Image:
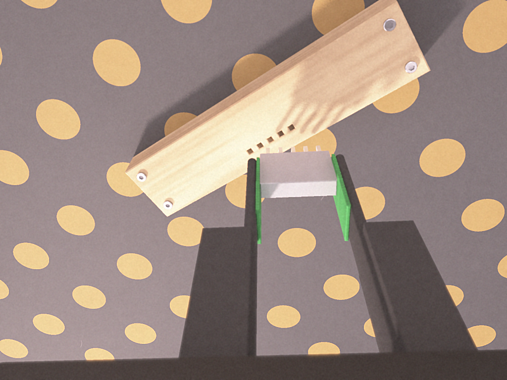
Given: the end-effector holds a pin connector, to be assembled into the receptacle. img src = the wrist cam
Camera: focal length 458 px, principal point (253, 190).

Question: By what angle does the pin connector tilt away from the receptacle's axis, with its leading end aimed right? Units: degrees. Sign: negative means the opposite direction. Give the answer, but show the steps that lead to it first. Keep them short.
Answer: Leading end at (292, 148)
30 mm back along its center line: (298, 185)
If it were straight, that would be at (294, 189)
The difference has a component of 3.8 px right
At about 2.86 px/mm, that's 3.8 / 2.86 = 1.3 mm
Its rear end leans asin(1.3 / 30) = 2° that way, so its leading end points left
=> -2
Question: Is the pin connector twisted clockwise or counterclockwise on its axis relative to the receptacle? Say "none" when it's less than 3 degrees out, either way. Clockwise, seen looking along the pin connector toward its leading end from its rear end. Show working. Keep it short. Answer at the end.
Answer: Across its leading end, its midline runs from (266, 149) to (319, 147)
Matched to the receptacle, that would run from (270, 161) to (316, 134)
So it's rolled about 31° clockwise
=> clockwise
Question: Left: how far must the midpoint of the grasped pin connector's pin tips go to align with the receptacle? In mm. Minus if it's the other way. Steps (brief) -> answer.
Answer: Leading end at (292, 148), receptacle at (270, 139)
Gap along the axis ≈ 3.9 mm
Pushed straight in, it lands at (292, 143)
Its miss has a component of 22.4 px right
Scale that way ≈ 2.43 px/mm
Offset = 22.4 / 2.43 = 9.2 mm
=> 9.2
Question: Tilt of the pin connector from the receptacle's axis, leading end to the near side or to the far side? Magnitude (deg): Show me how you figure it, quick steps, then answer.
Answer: If it were straight, the pin connector would be seen about 29° from end-on
It's seen about 26° from end-on
Its rear end leans 29 - 26 = 3° to the near side, so its leading end points to the far side
=> far side, 3 degrees
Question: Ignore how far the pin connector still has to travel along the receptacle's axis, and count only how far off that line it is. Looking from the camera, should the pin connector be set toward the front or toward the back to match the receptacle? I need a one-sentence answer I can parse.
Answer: It should be set toward the front.
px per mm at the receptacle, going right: 2.4
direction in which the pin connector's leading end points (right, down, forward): [0.01, -0.51, 0.86]
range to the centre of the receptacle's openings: 19.0 cm
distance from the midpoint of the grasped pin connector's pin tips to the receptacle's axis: 9.4 mm
